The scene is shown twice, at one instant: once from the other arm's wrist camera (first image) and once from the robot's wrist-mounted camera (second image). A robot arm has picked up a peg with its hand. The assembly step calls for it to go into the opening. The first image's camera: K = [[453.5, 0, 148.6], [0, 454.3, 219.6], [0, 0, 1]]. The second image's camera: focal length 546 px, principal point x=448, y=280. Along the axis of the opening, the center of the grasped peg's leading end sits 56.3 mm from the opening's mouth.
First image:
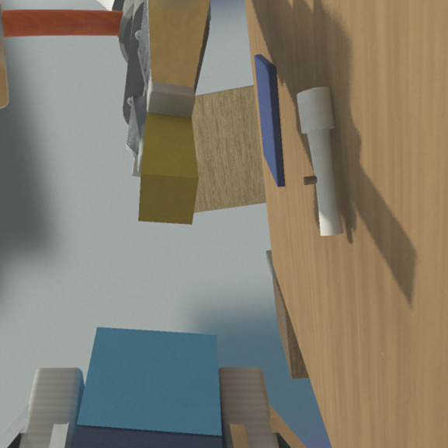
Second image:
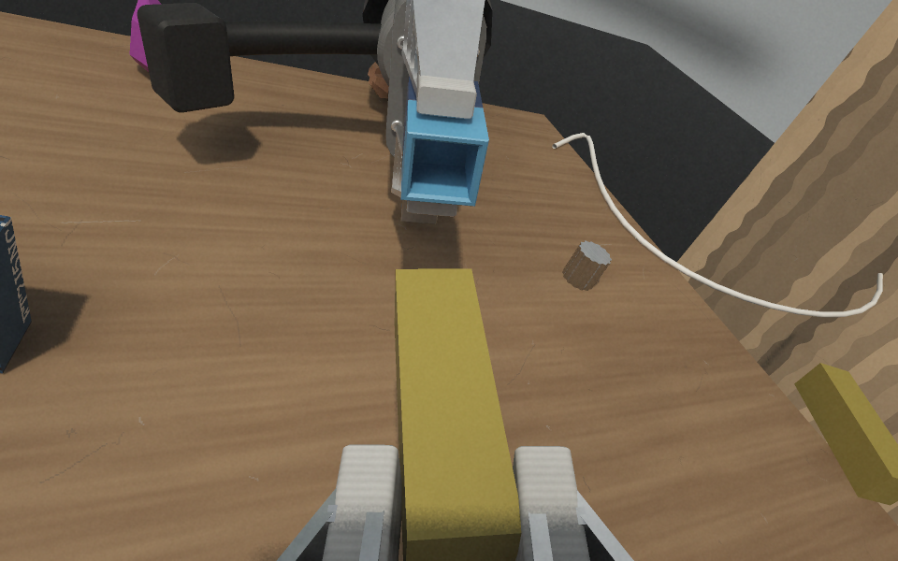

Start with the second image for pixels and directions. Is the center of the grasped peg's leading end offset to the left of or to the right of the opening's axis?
left

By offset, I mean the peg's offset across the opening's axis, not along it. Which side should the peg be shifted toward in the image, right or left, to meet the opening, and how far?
Right, 4.8 mm

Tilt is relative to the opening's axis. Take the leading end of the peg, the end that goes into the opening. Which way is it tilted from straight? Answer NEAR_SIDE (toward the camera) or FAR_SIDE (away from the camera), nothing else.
FAR_SIDE

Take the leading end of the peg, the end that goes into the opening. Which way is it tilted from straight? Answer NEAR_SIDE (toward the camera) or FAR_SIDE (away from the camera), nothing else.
FAR_SIDE

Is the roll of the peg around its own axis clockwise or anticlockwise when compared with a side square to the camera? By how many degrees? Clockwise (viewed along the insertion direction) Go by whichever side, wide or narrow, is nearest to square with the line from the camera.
8.0° clockwise

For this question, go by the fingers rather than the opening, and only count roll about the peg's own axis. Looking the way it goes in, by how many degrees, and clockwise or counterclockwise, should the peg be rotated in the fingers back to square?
It should be rotated 4.9° counterclockwise back to square.

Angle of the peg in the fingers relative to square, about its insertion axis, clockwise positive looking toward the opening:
+4.9°

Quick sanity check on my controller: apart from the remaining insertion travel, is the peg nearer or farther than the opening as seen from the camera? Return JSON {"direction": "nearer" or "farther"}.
{"direction": "nearer"}

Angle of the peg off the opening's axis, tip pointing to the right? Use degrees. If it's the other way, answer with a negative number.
-3.4

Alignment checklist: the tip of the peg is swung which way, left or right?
left

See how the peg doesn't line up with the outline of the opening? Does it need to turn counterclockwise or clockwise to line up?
clockwise
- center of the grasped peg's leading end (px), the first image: x=167, y=200
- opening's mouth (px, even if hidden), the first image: x=155, y=364
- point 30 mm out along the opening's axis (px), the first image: x=163, y=270
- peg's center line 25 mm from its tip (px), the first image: x=167, y=162
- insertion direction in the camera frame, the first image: [-0.08, 0.62, -0.78]
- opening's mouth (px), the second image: x=443, y=171
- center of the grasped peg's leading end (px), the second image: x=431, y=297
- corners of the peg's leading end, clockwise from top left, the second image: x=395, y=269, x=471, y=268, x=464, y=322, x=394, y=323
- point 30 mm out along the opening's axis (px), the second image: x=447, y=230
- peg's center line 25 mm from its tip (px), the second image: x=440, y=378
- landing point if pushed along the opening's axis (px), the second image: x=428, y=170
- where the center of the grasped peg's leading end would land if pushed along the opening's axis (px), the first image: x=155, y=351

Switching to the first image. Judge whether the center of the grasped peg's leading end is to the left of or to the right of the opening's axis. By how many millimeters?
0.3 mm left
